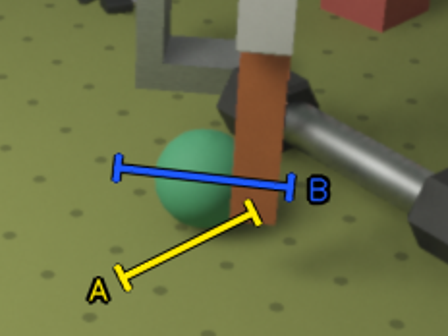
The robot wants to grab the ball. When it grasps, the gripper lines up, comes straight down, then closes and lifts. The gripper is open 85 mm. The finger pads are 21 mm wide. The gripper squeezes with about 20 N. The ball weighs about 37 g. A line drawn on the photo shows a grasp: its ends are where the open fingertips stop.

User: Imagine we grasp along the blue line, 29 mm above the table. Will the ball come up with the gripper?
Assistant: Yes.
